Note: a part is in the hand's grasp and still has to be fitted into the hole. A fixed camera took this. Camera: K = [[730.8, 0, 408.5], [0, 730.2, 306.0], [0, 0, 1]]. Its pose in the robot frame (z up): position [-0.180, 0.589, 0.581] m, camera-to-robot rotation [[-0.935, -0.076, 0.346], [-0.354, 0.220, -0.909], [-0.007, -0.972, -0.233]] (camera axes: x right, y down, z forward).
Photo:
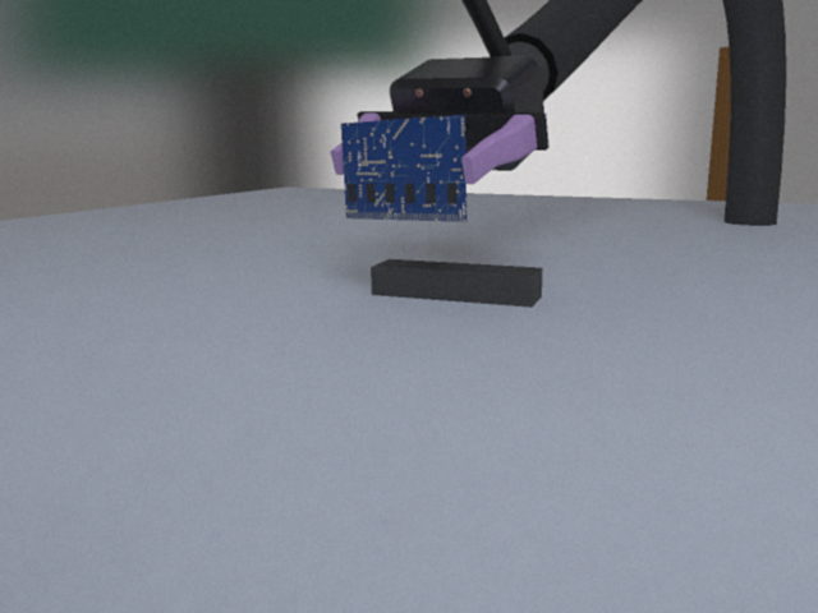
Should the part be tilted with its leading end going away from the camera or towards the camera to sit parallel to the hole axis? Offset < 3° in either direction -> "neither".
neither
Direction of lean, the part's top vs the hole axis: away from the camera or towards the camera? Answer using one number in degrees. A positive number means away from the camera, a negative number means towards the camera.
+1
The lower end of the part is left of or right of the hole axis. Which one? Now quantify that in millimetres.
27.7 mm left
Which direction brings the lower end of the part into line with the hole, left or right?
right
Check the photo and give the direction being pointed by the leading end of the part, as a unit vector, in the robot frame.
[-0.04, 0.00, -1.00]
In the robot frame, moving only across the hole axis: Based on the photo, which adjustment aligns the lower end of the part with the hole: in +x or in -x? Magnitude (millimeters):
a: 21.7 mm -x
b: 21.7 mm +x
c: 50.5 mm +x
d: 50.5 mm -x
a
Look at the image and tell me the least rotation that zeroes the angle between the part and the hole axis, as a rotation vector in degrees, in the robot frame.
[0, -2, 0]
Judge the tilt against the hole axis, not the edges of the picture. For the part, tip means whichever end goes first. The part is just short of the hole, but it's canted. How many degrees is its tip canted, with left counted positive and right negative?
-2°
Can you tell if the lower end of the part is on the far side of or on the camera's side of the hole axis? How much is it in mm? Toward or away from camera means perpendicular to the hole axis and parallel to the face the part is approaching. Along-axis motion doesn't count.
Unclear from this view: somewhere between 24.0 mm to the camera's side and 6.0 mm to the camera's side. I'd look again from closer, or from another side.
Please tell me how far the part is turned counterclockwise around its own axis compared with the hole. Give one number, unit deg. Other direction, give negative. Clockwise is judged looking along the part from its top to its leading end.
-13
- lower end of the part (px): (403, 220)
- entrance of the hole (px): (450, 268)
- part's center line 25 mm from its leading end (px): (401, 176)
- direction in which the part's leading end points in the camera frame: [0.04, 0.97, 0.22]
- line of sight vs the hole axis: 79°
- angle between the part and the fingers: 69°
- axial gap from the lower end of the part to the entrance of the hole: 31.5 mm
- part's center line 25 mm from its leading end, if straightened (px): (403, 176)
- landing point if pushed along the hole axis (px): (404, 273)
